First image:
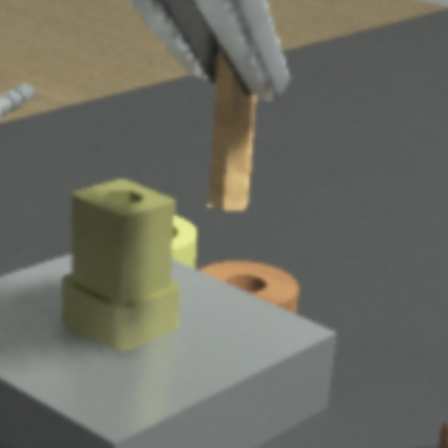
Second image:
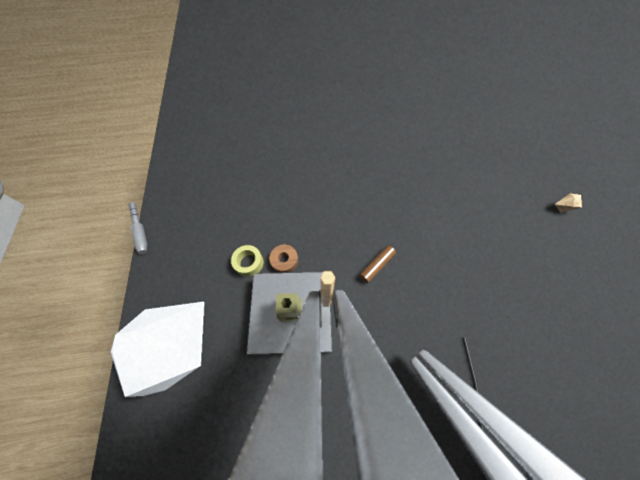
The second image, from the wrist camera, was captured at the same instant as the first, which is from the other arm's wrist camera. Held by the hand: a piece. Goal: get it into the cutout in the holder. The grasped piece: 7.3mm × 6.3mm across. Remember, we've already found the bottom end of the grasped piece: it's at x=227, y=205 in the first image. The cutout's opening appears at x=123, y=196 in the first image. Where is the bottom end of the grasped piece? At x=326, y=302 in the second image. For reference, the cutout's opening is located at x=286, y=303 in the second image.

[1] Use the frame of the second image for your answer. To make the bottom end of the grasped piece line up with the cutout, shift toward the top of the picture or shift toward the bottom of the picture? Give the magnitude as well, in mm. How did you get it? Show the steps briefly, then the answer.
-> Lower end at x=326, y=302, cutout at x=286, y=303
Gap along the axis ≈ 8.0 mm
Pushed straight in, it lands at x=325, y=304
Its miss has a component of 2.0 px toward the bottom of the picture
Scale that way ≈ 1.41 px/mm
Offset = 2.0 / 1.41 = 1.4 mm
Answer: 1.4 mm up
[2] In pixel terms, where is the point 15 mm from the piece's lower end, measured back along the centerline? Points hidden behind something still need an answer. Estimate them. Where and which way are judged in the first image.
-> x=233, y=123
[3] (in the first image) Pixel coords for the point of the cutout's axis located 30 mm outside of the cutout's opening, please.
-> x=128, y=41
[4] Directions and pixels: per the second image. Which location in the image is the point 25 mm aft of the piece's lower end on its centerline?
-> x=326, y=293
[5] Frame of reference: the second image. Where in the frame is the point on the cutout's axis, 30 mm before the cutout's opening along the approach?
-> x=280, y=292
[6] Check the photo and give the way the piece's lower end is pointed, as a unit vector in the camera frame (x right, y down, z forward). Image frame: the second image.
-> [0.00, 0.43, 0.90]
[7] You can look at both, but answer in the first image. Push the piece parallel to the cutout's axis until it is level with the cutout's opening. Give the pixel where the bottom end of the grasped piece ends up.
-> x=224, y=246
